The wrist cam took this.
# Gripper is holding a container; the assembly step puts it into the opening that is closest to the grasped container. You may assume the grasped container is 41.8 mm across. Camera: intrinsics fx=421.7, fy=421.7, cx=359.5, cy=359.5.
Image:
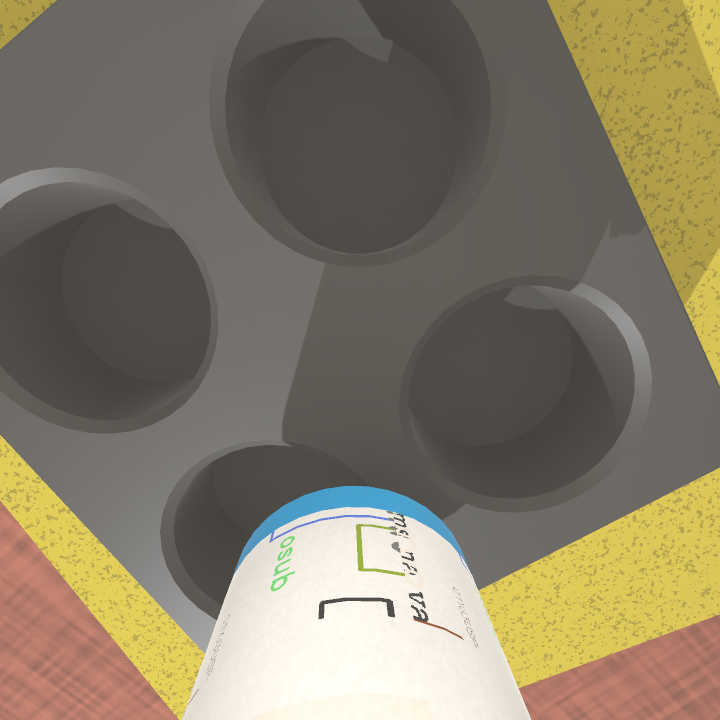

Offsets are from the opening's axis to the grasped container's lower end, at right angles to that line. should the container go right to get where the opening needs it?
no
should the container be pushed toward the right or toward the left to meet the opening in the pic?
toward the left
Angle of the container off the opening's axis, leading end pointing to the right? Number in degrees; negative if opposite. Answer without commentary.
-2
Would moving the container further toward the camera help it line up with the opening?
No
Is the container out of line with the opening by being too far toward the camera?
Yes
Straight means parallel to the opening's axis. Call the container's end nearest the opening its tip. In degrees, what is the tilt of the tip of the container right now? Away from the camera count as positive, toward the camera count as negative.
+2°
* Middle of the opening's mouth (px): (275, 544)
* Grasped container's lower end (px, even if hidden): (351, 583)
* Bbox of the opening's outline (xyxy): [169, 449, 379, 628]
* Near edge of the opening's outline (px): (287, 450)
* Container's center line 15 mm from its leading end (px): (353, 658)
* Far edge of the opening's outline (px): (264, 627)
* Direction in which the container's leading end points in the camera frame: [-0.04, -0.22, 0.97]
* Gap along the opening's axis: 12.9 mm
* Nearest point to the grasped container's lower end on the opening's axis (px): (261, 592)
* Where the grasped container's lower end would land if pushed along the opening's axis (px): (353, 537)
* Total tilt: 3 degrees
